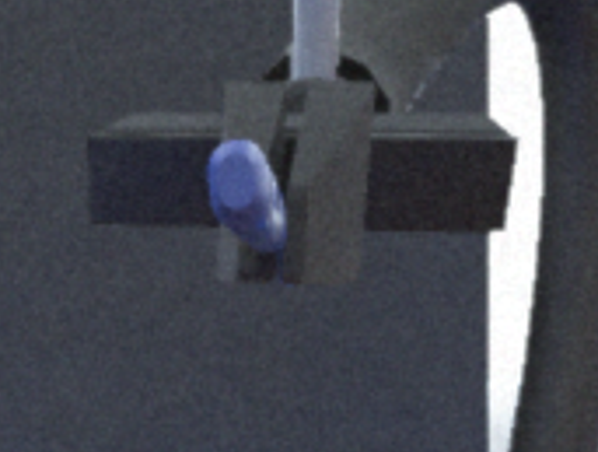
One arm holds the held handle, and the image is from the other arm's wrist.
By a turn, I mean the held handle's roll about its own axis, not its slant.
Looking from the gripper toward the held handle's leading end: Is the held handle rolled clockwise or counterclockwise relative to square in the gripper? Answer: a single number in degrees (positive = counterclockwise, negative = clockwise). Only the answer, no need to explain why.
-12
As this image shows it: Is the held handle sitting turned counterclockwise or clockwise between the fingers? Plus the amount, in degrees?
Counterclockwise, 12 degrees
